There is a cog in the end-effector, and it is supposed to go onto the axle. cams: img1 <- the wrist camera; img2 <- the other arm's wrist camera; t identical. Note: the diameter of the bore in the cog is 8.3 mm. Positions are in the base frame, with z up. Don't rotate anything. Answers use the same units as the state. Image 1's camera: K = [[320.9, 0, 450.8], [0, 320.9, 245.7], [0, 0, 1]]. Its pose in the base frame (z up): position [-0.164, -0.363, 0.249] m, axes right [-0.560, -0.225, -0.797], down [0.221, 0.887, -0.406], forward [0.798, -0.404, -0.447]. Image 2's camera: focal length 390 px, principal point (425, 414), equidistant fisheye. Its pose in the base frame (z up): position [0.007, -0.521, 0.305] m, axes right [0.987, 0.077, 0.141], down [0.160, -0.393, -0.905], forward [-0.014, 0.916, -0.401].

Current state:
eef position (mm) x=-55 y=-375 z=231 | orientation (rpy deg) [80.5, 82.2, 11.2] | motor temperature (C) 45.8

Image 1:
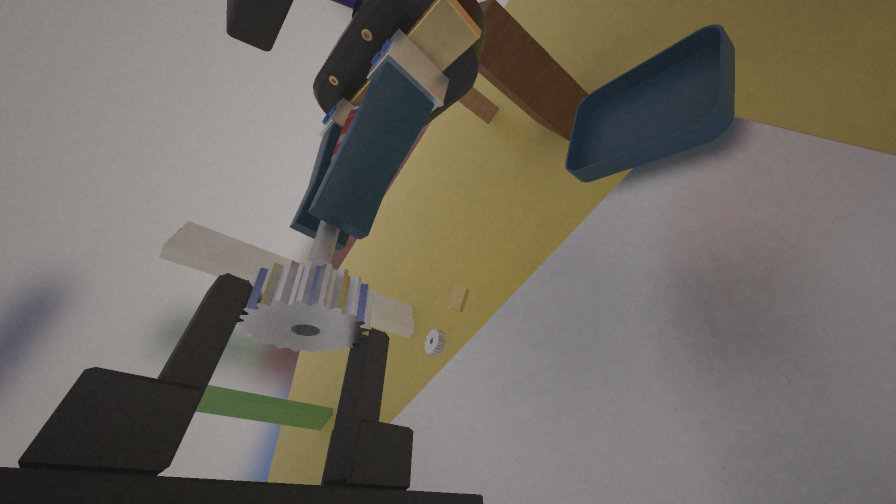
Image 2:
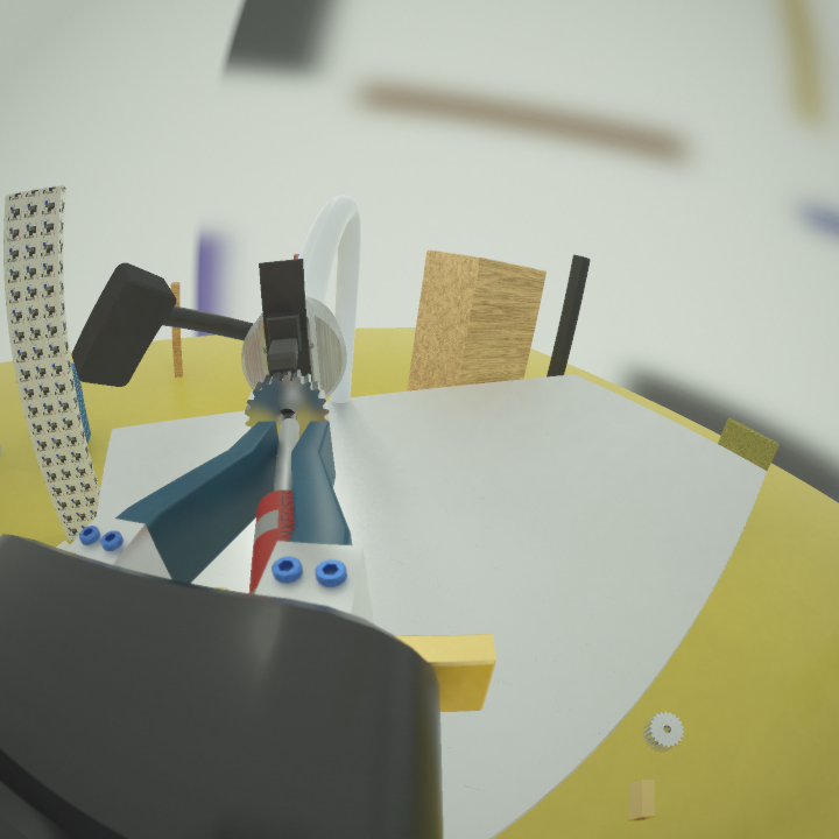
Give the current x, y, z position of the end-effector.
x=-55 y=-375 z=231

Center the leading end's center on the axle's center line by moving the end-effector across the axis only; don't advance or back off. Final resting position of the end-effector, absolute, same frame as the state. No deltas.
x=-53 y=-374 z=232
